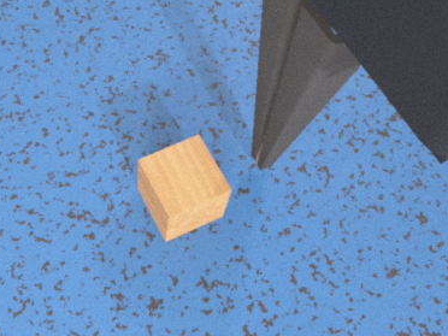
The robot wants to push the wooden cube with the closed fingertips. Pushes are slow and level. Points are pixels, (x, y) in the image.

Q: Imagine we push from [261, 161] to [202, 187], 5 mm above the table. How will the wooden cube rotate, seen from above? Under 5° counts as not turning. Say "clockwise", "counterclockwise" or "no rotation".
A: no rotation
